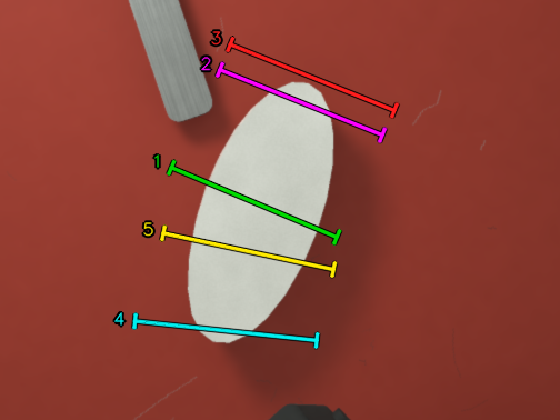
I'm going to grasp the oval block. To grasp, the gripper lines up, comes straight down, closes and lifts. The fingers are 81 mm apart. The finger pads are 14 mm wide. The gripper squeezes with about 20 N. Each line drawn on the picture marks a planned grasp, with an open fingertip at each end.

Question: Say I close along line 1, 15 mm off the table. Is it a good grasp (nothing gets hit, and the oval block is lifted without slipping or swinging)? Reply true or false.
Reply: true
